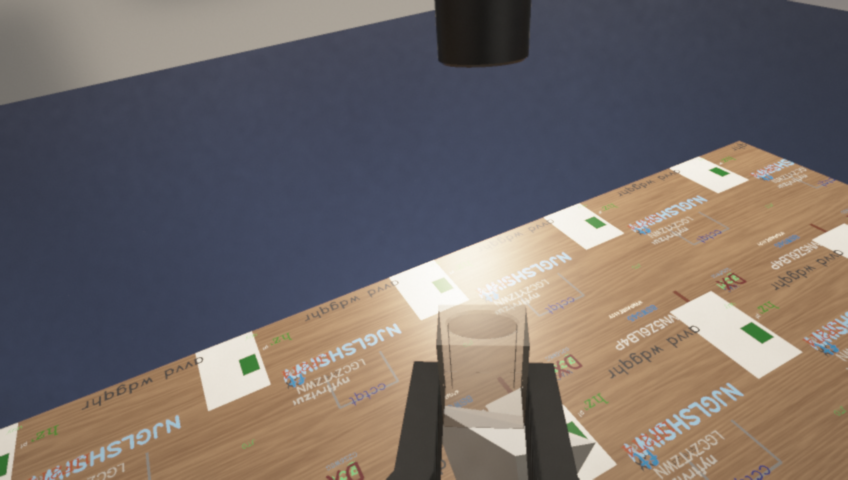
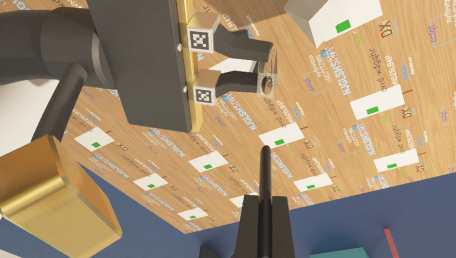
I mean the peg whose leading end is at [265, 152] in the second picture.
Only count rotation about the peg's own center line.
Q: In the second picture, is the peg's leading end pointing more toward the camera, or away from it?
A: Away
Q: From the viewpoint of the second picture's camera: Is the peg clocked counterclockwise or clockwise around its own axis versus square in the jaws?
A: Clockwise
